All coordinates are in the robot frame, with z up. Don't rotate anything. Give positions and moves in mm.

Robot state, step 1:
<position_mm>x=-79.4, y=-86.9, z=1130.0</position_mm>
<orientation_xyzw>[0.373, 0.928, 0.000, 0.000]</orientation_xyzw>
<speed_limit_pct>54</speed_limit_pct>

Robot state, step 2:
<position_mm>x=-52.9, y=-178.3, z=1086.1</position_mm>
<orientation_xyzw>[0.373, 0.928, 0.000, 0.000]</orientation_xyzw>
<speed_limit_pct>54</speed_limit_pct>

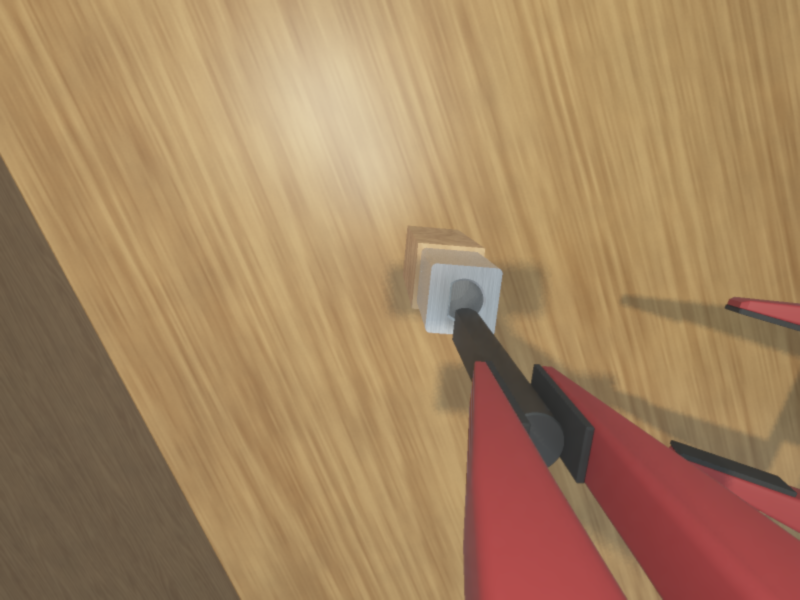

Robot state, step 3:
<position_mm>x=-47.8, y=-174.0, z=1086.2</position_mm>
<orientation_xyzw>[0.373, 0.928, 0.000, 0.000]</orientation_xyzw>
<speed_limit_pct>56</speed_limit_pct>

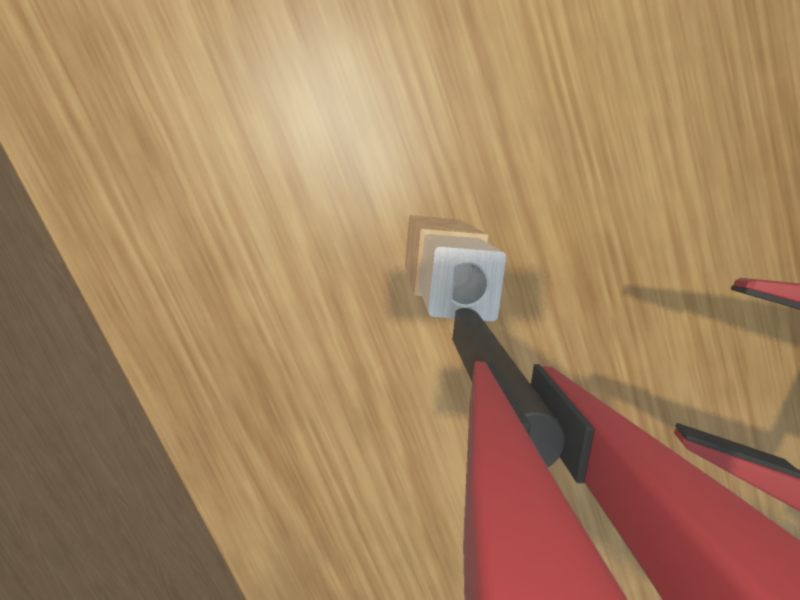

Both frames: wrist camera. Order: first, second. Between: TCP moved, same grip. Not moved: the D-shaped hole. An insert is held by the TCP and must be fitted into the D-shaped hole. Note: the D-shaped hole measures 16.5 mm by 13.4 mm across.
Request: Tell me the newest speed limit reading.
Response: 56%
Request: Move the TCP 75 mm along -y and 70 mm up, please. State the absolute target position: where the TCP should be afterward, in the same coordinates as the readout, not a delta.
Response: x=-47.8, y=-249.0, z=1156.2
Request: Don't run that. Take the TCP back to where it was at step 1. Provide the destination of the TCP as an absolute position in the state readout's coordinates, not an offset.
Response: x=-79.4, y=-86.9, z=1130.0
